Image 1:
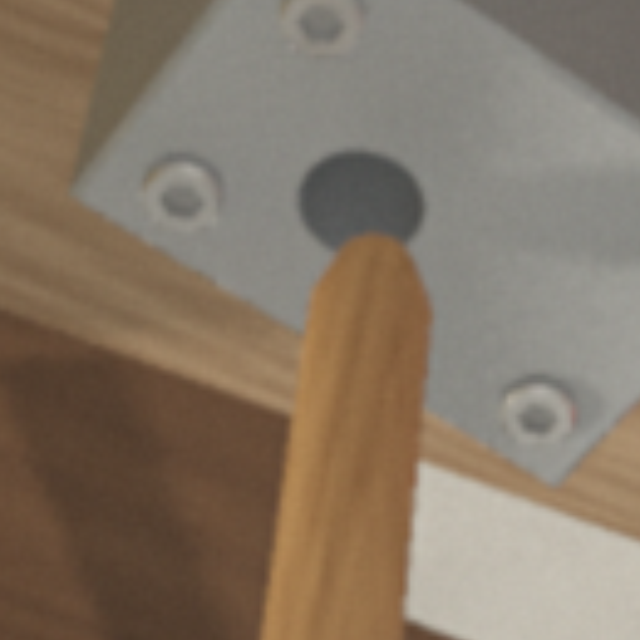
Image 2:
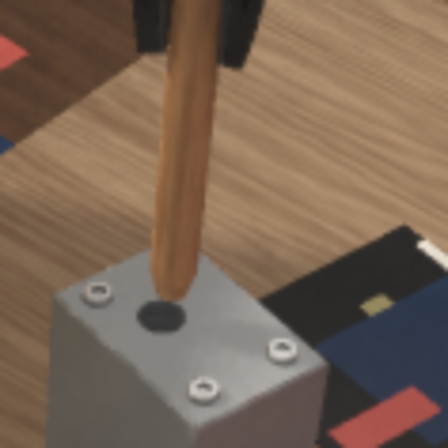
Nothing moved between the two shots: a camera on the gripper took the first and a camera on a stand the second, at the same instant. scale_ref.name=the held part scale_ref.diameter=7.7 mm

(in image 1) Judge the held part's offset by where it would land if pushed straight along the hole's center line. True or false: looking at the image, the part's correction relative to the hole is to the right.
False
